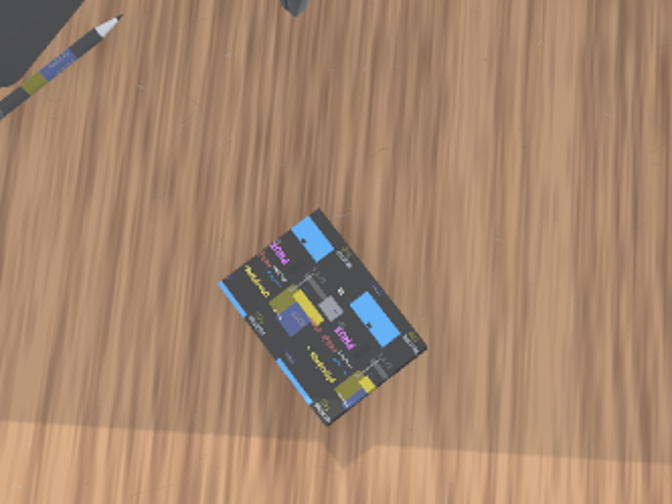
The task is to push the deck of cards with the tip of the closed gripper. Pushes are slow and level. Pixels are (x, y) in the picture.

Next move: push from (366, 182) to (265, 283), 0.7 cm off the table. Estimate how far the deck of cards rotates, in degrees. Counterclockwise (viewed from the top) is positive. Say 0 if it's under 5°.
39
